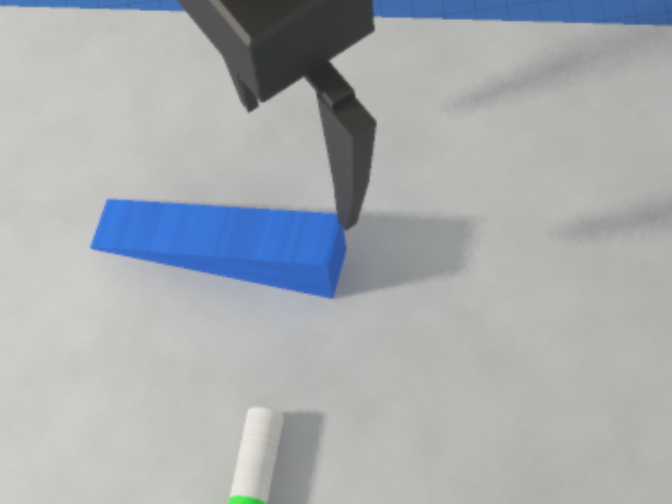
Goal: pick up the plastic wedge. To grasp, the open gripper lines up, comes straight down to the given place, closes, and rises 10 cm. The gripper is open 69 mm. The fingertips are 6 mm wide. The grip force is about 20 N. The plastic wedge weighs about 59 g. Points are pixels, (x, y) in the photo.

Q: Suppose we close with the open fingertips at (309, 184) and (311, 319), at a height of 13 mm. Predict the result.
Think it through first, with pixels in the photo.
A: Way in: clear.
The fingers overlap it by 24 mm from their tips.
Width at the pads: 27 mm
Once gripped, the pads press on it about 15° from head-on.
Weight: about 59 g
Center of mass: (249, 245), 29 mm horizontally from the middle of where it's gripped
The pads can hold that.
Answer: It's held firmly, and lifts cleanly.
